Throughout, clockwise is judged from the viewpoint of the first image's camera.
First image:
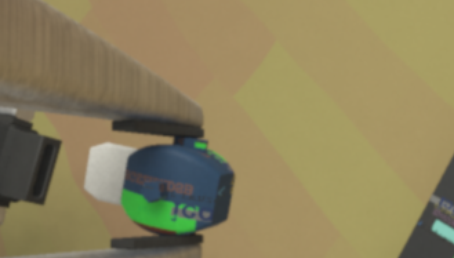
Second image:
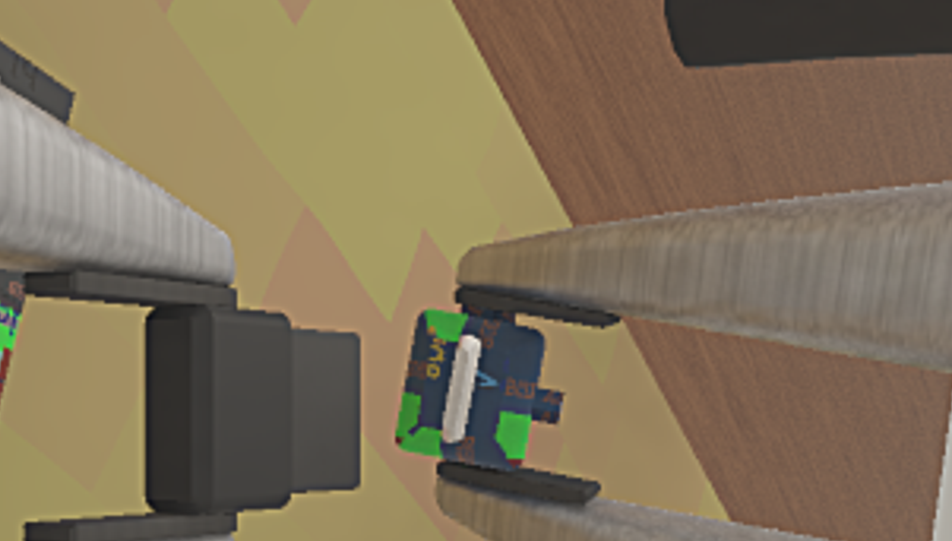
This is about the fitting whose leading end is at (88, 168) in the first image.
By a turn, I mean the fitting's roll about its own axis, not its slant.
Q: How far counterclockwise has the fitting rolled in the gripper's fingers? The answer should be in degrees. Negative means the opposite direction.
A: 4

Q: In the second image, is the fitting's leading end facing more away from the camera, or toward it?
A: toward
